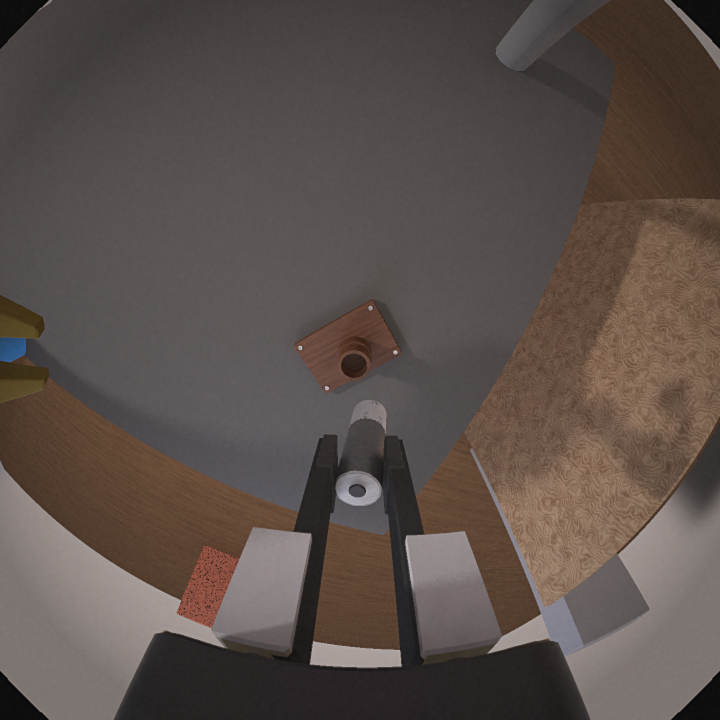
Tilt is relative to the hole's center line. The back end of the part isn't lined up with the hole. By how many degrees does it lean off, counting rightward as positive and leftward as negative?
-6°

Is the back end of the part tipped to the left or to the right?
left

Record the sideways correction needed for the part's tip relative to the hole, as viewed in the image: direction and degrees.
Left, 6°

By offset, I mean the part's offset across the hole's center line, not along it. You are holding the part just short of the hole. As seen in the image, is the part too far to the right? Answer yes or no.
Yes

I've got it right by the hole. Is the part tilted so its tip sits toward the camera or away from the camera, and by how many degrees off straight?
Tip away from the camera, 3°

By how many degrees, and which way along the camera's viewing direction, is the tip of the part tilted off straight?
3° away from the camera
